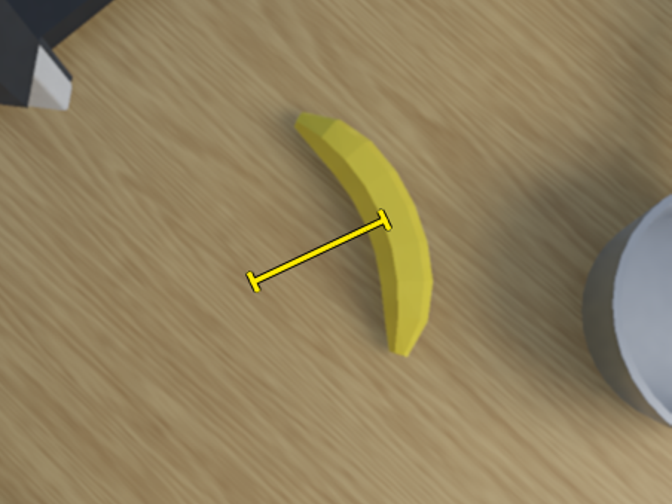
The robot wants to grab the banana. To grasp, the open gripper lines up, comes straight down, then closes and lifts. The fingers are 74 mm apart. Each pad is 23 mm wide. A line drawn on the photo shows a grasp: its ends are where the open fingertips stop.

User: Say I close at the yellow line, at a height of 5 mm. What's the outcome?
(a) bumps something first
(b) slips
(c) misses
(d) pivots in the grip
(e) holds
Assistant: a
